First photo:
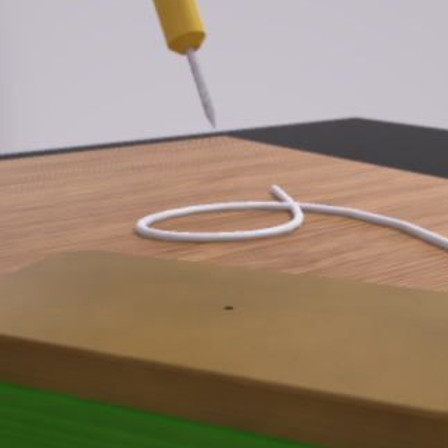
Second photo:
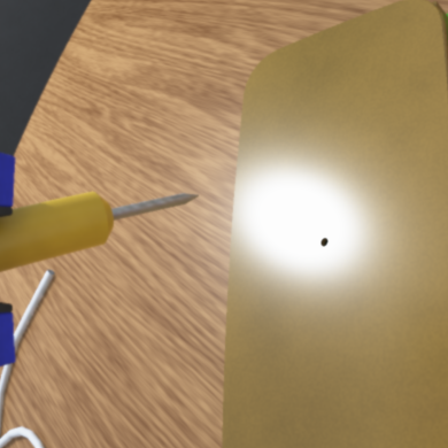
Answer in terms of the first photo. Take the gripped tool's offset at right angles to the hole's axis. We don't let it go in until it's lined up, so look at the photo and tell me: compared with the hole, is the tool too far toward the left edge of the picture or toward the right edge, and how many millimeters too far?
Toward the left edge, 3.2 mm

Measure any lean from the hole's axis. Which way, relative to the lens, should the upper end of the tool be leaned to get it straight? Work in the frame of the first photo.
Toward the lens

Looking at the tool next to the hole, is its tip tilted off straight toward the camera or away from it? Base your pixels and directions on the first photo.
Its tip is tilted off toward the camera.

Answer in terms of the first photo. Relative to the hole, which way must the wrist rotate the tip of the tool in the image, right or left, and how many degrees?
Left, 17 degrees
